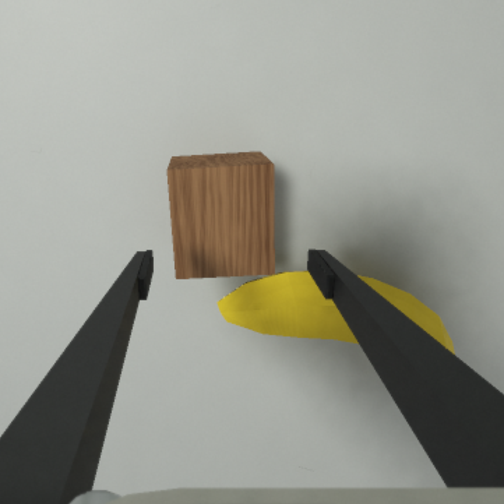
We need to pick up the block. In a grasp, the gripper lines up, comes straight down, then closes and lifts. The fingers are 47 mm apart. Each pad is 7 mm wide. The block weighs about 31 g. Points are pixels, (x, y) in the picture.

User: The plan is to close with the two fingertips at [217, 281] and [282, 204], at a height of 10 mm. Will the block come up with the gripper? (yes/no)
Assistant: no
